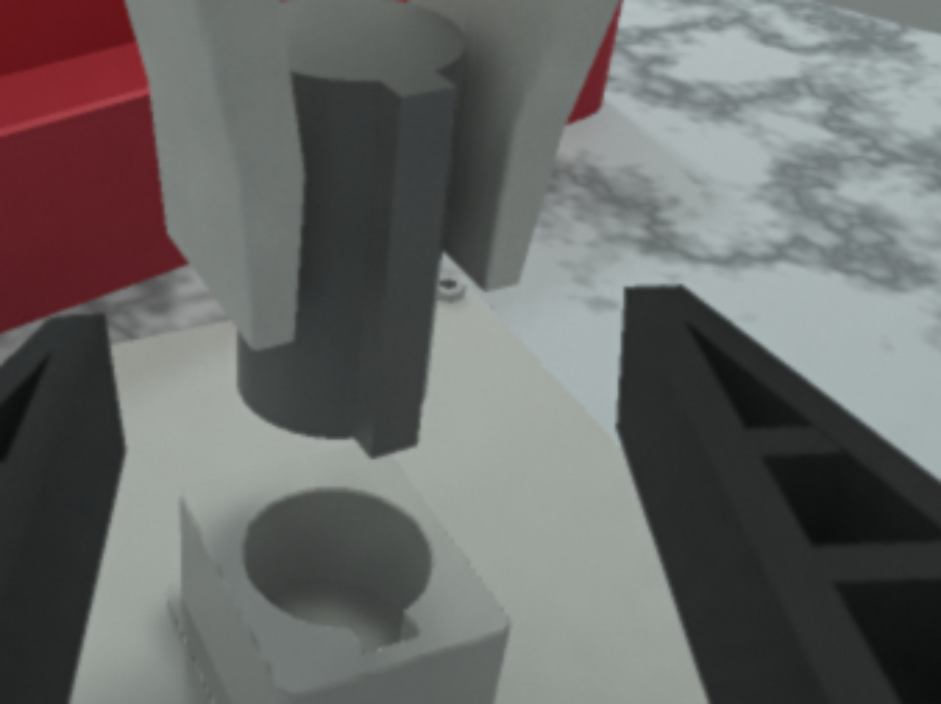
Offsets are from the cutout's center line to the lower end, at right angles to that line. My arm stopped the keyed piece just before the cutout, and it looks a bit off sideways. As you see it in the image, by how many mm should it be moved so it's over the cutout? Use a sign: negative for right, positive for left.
-3 mm

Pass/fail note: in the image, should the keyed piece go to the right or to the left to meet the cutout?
To the right

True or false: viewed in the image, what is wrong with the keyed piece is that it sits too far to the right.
False

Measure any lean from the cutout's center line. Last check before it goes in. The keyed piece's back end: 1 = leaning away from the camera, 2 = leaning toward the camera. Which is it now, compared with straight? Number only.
1

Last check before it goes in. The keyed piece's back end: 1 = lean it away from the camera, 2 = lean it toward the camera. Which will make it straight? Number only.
2

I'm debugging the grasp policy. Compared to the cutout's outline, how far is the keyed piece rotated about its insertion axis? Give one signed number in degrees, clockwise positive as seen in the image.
-3.0°

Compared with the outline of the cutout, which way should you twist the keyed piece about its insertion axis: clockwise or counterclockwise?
Twist it clockwise.

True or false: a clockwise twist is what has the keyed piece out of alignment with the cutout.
False

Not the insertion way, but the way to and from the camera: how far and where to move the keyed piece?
5 mm closer to the camera

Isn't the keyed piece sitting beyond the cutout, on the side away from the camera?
Yes
